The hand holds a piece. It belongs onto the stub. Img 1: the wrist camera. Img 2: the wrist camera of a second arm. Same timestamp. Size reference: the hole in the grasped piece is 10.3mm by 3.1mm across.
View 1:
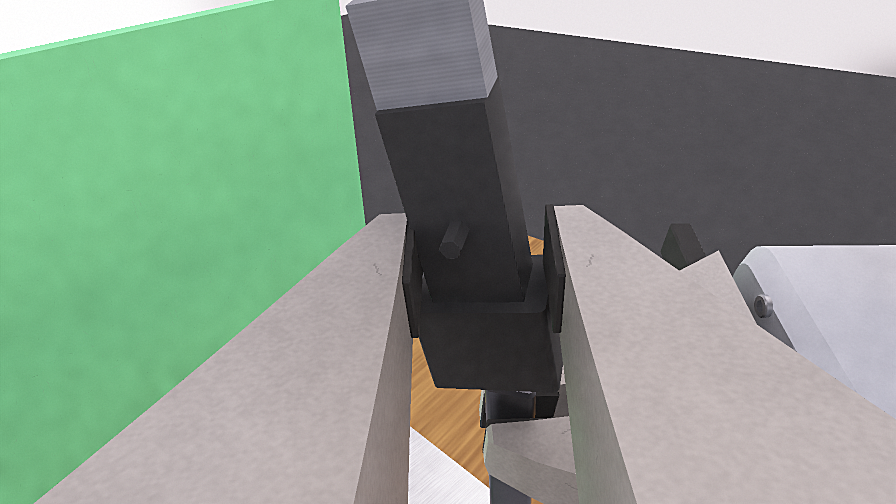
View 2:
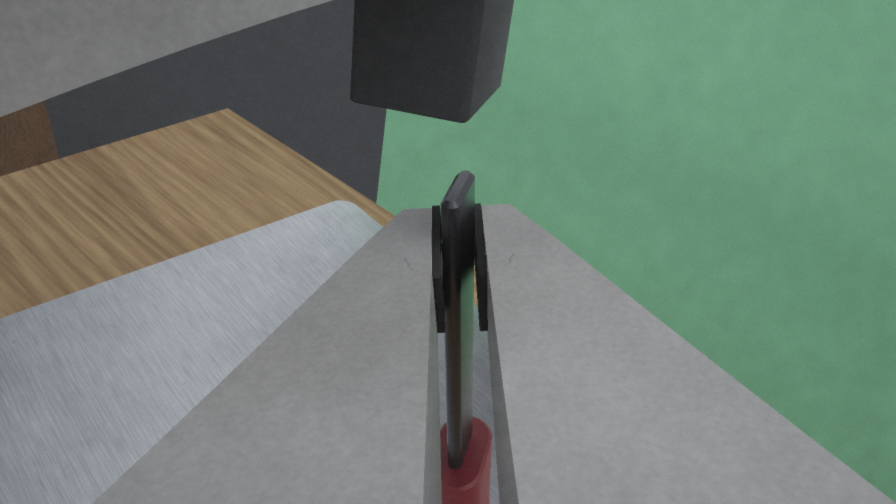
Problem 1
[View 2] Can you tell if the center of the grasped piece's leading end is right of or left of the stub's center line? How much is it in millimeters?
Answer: Left, 3 mm
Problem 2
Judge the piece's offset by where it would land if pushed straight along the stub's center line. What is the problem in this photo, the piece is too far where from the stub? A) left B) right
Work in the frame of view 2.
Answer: A
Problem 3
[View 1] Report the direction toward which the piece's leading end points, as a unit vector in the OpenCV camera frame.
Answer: [0.22, 0.80, 0.56]
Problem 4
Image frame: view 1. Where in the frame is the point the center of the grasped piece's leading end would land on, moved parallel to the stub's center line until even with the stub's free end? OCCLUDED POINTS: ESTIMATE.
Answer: (502, 402)
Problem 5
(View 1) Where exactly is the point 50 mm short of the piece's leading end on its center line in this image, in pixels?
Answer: (436, 88)
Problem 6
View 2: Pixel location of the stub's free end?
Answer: (458, 185)
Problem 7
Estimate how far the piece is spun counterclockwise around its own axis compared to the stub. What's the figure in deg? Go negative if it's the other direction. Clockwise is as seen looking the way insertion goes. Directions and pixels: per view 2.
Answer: +1
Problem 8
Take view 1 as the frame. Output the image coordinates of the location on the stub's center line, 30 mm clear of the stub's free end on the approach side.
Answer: (509, 275)
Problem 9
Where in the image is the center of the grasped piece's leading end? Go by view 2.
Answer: (432, 93)
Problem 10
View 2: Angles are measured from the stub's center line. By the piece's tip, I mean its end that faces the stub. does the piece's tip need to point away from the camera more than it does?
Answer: yes
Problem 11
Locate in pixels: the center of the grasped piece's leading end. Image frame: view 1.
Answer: (501, 360)
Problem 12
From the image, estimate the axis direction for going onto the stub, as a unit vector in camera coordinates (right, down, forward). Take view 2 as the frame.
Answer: [0.02, 0.80, 0.60]
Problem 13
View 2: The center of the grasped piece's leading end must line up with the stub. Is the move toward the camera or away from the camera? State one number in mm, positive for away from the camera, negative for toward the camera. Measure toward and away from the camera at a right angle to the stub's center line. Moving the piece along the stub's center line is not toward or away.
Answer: -2
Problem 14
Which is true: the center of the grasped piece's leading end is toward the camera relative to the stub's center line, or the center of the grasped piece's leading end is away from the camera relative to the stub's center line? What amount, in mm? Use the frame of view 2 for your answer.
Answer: Away, 2 mm
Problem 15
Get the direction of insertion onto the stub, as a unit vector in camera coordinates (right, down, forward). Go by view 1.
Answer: [0.07, 0.74, 0.67]
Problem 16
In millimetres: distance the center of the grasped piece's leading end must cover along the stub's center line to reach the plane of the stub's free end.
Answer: 13 mm
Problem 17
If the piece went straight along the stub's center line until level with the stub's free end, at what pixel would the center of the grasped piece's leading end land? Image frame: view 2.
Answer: (434, 179)
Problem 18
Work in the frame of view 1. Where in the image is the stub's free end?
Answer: (510, 387)
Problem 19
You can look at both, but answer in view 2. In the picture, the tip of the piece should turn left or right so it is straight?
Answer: right
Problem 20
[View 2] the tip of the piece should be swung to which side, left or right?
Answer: right
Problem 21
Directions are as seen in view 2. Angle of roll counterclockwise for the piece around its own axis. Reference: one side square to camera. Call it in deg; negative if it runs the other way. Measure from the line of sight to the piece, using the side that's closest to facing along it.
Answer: -15
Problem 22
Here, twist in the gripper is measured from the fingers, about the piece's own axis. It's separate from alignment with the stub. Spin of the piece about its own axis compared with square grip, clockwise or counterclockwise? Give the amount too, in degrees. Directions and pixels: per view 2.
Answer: Clockwise, 13°
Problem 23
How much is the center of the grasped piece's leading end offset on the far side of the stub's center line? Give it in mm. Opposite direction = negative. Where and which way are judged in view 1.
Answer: -3
